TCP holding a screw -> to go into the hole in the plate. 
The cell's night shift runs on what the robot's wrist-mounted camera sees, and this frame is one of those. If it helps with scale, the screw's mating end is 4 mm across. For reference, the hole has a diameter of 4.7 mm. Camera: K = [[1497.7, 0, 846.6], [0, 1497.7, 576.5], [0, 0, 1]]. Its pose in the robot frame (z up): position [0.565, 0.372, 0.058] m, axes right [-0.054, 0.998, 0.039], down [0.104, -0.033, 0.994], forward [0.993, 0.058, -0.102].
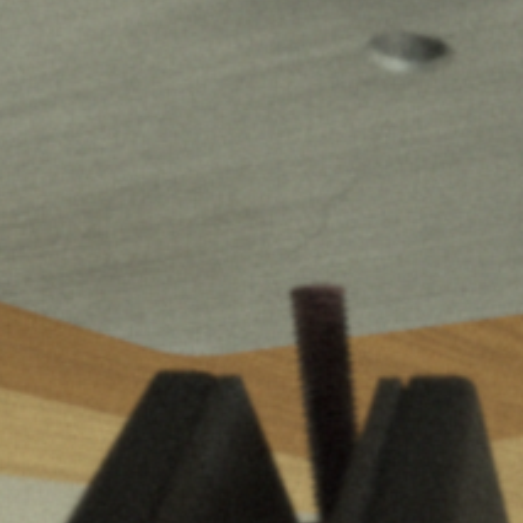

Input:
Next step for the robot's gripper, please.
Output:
Tilt the screw's rear end 5 degrees to the left and 4 degrees toward the viewer, pivoting on its tip. Shift the screw 6 mm to the right and 16 mm toward the viewer. Then slide it straight in.
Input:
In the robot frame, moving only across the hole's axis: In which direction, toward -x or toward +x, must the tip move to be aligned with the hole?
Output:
-x
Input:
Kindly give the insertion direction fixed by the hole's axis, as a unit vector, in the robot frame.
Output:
[0.00, 0.00, -1.00]
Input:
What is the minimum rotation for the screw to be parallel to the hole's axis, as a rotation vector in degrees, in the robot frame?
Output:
[4, -6, 0]
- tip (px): (317, 289)
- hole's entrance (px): (409, 53)
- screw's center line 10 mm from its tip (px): (332, 429)
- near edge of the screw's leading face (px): (316, 283)
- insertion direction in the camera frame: [-0.04, -0.99, 0.10]
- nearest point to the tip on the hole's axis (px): (410, 218)
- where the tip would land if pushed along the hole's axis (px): (316, 143)
